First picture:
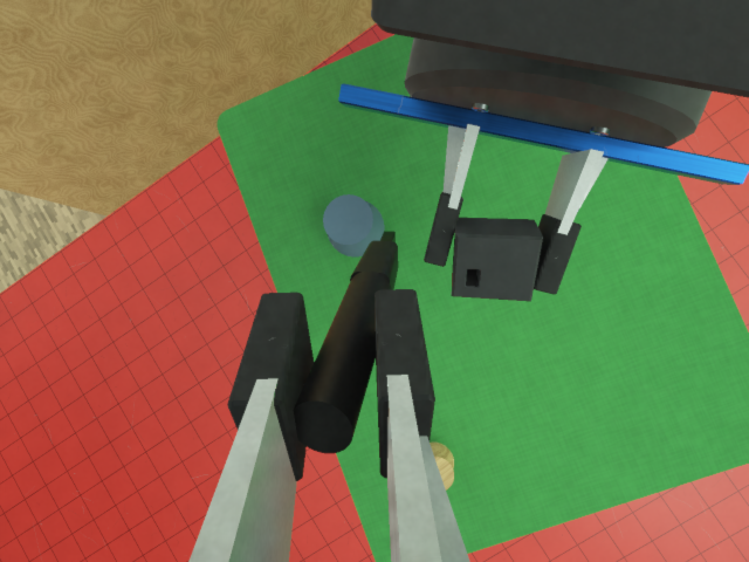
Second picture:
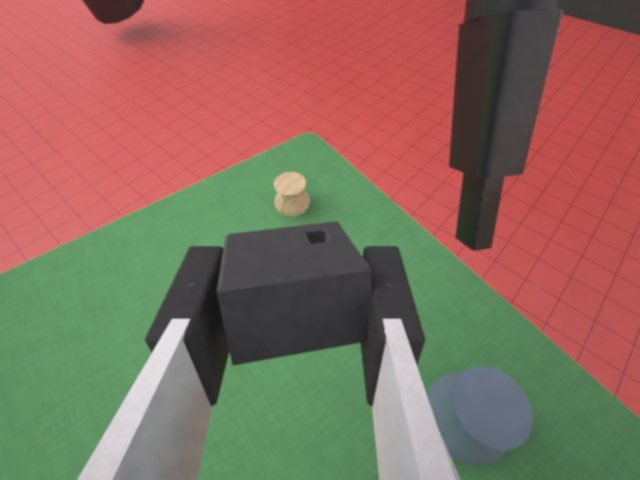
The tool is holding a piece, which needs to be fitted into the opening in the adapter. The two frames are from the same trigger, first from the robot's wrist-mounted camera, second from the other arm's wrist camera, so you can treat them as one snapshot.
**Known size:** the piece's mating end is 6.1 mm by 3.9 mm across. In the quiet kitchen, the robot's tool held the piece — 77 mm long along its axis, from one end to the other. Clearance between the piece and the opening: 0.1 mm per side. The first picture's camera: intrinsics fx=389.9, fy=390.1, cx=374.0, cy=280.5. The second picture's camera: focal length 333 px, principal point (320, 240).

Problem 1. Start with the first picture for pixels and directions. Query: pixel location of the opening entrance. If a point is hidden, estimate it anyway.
(472, 278)
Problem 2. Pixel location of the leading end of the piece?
(389, 239)
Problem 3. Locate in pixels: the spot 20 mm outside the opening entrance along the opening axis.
(475, 311)
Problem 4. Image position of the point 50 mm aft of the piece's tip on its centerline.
(358, 327)
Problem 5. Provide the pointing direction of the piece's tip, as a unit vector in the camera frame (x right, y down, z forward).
[0.17, -0.46, 0.87]
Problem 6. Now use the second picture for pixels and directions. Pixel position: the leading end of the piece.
(472, 243)
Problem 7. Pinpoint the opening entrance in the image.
(318, 235)
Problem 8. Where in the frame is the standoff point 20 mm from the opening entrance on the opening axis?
(312, 136)
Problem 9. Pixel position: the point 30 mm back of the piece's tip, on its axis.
(500, 61)
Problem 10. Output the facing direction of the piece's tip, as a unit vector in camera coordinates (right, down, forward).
[0.06, 0.90, 0.43]
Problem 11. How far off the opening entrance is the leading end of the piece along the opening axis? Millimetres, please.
0.2 mm
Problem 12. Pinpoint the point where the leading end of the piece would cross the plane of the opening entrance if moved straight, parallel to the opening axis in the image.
(472, 244)
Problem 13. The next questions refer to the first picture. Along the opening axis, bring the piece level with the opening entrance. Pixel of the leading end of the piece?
(389, 239)
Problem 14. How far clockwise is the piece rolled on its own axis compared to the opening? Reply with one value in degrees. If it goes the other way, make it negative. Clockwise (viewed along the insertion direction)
0.0
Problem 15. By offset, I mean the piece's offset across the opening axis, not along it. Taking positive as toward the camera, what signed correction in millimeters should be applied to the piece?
-10.0 mm
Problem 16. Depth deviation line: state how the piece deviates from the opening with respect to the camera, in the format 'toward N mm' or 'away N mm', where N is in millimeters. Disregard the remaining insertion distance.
toward 10.0 mm
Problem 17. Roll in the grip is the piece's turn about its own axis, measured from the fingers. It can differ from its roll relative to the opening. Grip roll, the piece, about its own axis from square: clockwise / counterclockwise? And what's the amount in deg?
counterclockwise, 0.7 deg
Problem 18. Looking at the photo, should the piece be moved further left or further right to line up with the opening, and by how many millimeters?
Further right, 28.1 mm
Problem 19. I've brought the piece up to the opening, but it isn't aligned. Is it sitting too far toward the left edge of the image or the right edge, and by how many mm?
The left edge, 28.1 mm
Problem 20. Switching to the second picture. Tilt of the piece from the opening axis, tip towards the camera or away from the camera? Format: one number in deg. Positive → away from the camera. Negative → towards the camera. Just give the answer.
0.8
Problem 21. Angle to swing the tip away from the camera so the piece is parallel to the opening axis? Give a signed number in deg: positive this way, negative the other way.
-0.8
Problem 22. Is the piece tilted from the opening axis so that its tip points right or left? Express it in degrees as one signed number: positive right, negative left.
0.6
